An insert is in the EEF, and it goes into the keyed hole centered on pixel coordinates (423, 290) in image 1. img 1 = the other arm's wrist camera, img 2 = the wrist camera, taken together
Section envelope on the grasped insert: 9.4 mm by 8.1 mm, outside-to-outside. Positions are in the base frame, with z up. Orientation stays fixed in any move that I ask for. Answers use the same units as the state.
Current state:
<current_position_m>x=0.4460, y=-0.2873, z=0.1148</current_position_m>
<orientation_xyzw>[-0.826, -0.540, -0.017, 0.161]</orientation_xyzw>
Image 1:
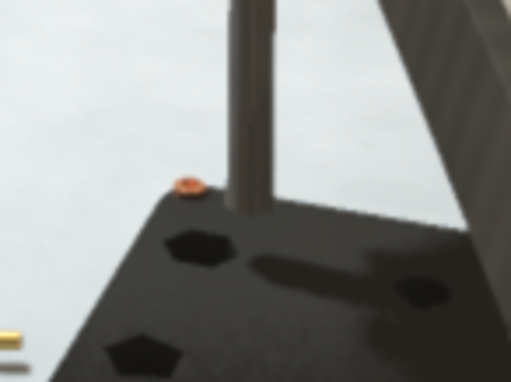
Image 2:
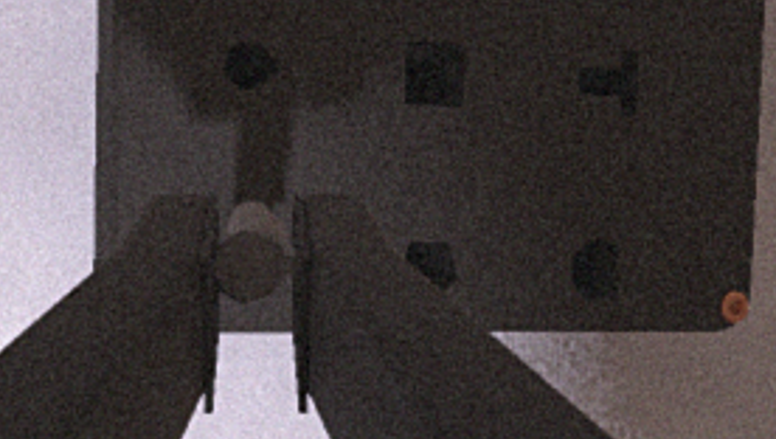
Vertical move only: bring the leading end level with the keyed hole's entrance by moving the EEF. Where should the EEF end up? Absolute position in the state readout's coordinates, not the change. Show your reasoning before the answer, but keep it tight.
Now at x=0.4460, y=-0.2873, z=0.1148
Move by x=0.0000, y=0.0000, z=-0.0092
x: 0.4460 + 0.0000 = 0.4460
y: -0.2873 + 0.0000 = -0.2873
z: 0.1148 - 0.0092 = 0.1056
So: x=0.4460, y=-0.2873, z=0.1056
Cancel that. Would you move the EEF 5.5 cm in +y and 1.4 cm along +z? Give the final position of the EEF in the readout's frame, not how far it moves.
x=0.4460, y=-0.2323, z=0.1288
